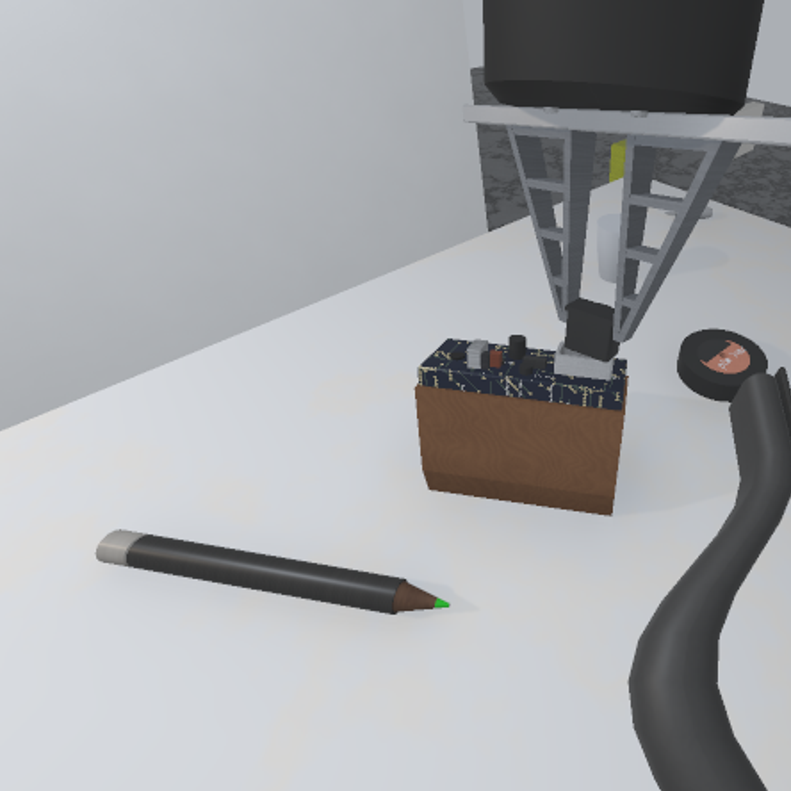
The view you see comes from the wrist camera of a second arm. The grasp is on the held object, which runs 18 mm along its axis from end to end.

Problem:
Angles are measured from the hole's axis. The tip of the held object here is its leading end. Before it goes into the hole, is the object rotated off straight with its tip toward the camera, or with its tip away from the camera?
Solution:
It's rotated with its tip away from the camera.
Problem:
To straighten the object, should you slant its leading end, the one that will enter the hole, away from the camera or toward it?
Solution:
toward
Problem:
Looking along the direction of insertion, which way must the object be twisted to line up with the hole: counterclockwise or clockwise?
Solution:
counterclockwise
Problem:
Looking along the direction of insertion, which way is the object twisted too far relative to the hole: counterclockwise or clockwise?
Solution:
clockwise
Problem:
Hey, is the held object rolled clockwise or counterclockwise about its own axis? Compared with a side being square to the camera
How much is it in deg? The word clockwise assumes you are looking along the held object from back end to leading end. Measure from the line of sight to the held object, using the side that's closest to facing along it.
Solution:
25.4° clockwise
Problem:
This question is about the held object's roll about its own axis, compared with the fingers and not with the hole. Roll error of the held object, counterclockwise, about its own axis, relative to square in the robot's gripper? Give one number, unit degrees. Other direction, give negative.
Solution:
9.1
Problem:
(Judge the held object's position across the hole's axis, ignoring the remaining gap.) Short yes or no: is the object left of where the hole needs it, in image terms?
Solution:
No
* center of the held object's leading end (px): (591, 350)
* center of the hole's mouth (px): (585, 351)
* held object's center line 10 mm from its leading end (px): (594, 328)
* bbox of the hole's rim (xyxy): [558, 342, 611, 359]
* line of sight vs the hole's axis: 65.6°
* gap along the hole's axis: 1 mm
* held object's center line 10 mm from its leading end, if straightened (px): (593, 327)
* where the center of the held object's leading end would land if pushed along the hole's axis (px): (590, 352)
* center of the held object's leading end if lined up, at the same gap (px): (585, 348)
